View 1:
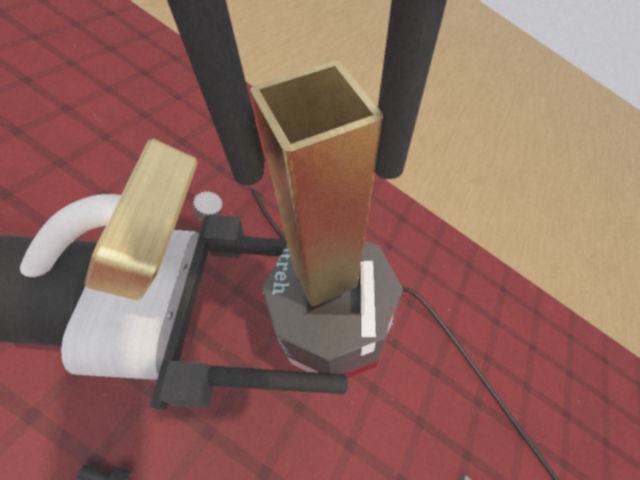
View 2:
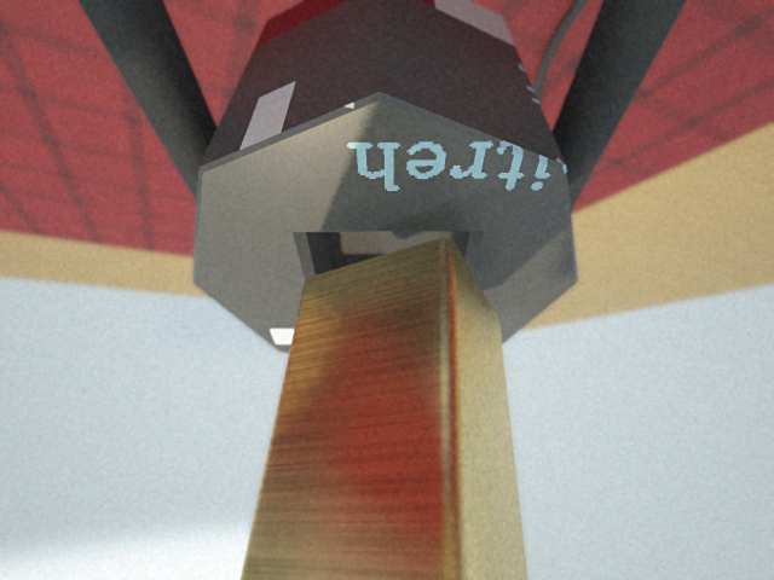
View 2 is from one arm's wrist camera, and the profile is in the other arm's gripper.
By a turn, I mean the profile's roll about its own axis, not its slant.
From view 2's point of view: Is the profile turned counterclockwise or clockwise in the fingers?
Counterclockwise
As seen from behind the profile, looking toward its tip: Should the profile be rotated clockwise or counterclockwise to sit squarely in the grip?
Clockwise
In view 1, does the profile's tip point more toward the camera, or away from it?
Away
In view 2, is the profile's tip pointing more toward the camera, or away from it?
Away
